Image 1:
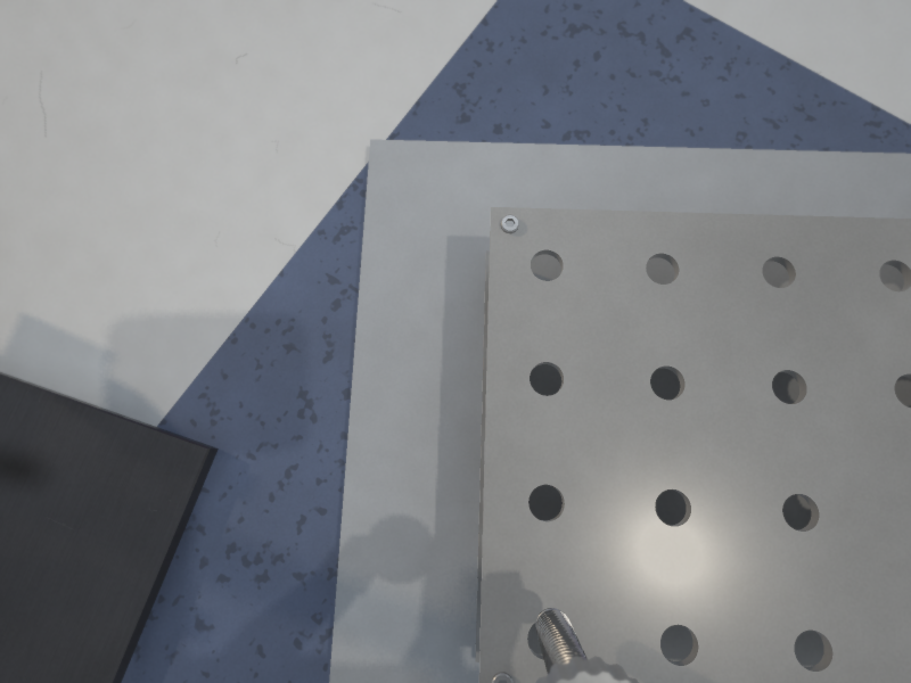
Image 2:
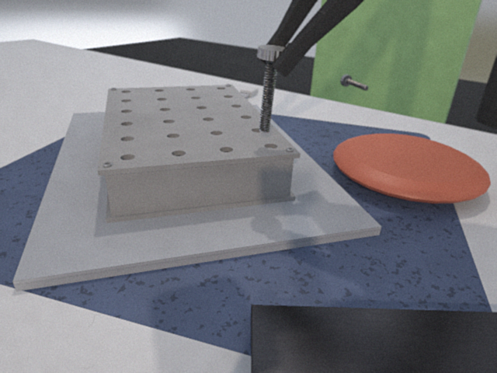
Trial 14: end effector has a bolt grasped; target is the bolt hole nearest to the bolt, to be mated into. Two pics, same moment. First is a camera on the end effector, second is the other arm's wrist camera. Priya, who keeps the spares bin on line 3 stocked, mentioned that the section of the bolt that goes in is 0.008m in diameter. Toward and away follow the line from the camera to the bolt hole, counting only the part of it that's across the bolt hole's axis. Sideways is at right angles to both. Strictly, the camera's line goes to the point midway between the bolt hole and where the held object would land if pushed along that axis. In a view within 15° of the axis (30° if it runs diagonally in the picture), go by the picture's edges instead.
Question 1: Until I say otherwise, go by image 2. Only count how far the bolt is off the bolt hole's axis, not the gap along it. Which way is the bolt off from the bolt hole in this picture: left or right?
left
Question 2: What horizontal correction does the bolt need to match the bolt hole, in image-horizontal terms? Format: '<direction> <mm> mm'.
right 5.5 mm
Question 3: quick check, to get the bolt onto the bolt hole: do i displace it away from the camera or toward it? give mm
away from the camera, 2.3 mm
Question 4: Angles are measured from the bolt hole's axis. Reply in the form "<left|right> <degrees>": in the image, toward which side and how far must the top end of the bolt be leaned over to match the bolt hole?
left 3
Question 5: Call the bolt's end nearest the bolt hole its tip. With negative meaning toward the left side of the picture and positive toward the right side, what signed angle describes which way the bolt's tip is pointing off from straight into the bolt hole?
-3°
